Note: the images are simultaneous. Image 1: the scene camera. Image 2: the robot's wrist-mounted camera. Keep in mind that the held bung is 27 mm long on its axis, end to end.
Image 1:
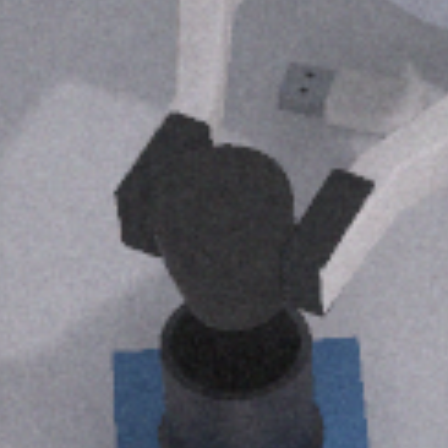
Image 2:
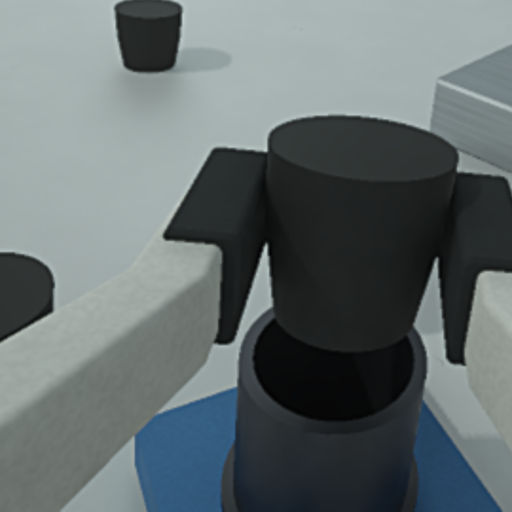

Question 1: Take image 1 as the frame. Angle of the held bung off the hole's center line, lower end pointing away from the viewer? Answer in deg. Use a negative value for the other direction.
8.0
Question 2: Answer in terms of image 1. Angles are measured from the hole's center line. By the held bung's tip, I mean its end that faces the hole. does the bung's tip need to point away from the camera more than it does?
no
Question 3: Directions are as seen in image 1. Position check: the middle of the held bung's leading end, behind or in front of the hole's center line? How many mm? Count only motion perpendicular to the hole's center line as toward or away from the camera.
4 mm behind
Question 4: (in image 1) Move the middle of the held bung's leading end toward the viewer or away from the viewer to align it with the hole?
toward
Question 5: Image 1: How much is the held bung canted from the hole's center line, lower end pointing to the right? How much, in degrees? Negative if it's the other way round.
5.1
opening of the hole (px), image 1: (235, 342)
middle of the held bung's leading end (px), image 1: (237, 284)
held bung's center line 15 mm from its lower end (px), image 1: (228, 239)
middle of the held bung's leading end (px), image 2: (345, 307)
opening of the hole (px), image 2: (335, 353)
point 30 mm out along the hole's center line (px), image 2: (351, 200)
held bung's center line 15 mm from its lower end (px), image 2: (355, 217)
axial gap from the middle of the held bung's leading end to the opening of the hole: 13 mm
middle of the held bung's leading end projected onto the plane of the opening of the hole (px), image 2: (337, 372)
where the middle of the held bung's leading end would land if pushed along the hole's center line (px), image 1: (240, 328)
